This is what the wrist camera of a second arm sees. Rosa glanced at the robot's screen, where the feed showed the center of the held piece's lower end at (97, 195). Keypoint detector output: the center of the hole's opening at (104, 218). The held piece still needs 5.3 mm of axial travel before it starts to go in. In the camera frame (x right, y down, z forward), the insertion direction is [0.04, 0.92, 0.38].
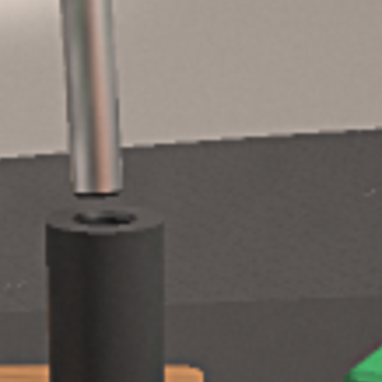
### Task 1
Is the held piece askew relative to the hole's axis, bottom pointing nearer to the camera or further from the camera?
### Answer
nearer
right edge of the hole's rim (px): (132, 218)
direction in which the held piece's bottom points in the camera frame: [0.07, 0.96, 0.27]
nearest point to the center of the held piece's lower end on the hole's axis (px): (104, 196)
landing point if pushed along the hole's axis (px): (98, 217)
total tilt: 7°
